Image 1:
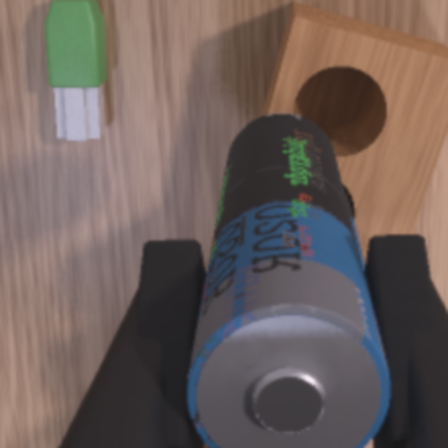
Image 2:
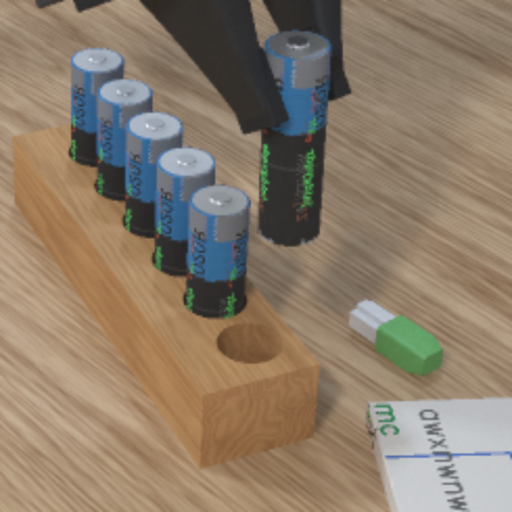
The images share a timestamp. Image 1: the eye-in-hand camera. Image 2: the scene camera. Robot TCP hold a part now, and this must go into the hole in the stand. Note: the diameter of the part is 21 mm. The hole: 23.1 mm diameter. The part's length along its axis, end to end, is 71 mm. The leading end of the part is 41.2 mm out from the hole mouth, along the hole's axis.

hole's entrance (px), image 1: [340, 112]
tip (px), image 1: [281, 164]
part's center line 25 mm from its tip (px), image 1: [283, 217]
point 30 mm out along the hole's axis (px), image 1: [351, 148]
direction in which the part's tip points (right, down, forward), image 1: [-0.04, -0.29, 0.96]
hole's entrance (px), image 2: [249, 343]
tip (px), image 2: [288, 230]
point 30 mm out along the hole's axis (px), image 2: [254, 272]
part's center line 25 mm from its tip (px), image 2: [291, 166]
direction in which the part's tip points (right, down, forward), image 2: [0.01, 0.85, 0.53]
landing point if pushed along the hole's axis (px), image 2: [281, 328]
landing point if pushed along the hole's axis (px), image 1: [281, 111]

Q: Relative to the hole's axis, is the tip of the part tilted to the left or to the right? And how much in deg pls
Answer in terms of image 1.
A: 0°

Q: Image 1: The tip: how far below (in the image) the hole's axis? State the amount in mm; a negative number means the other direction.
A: -0.4

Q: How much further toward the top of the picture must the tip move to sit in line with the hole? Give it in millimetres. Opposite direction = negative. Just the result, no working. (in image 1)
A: -0.4

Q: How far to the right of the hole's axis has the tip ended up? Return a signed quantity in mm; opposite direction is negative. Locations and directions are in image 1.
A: -14.5

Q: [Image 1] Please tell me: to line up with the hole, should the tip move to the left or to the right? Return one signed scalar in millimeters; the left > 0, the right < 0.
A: -14.5

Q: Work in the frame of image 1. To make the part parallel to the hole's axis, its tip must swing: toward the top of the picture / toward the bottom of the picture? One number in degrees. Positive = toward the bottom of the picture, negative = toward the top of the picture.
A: 1

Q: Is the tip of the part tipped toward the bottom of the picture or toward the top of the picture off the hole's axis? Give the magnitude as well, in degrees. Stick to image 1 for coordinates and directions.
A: 1° up
